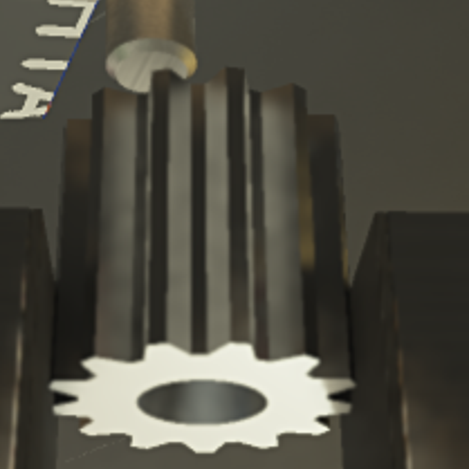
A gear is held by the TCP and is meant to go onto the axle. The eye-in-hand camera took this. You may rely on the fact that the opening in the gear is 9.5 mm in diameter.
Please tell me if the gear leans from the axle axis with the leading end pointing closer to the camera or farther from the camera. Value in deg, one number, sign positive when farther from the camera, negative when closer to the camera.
1

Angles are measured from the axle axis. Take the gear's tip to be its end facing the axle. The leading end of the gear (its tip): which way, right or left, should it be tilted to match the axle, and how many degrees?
Left, 2°

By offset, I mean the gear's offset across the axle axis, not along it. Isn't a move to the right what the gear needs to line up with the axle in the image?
No

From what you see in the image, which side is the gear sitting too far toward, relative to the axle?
The right

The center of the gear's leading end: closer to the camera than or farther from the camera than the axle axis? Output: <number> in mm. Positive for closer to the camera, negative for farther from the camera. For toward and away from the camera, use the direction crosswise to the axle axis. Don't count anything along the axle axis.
0
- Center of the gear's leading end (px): (200, 148)
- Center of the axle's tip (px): (151, 72)
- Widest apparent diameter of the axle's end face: 72 px
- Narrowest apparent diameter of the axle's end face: 41 px
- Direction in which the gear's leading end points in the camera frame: [0.02, -0.90, 0.44]
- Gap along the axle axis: 8 mm
